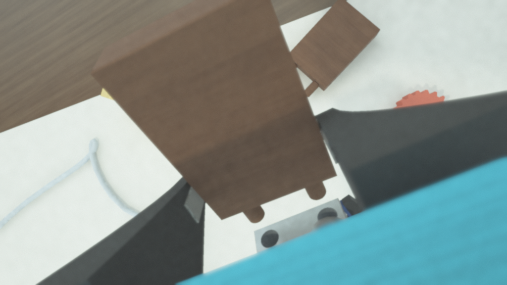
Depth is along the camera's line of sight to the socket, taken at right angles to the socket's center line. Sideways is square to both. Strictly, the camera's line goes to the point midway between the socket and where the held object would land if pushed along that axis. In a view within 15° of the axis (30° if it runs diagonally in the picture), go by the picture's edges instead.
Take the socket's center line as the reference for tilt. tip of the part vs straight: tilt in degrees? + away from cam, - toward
+2°

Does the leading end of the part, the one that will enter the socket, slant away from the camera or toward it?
away

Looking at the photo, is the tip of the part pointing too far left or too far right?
It's pointing too far left.

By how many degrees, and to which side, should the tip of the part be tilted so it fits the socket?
2° to the right

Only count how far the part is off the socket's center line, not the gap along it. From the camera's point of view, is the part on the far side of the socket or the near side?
The far side

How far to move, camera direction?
2.7 mm toward the camera.
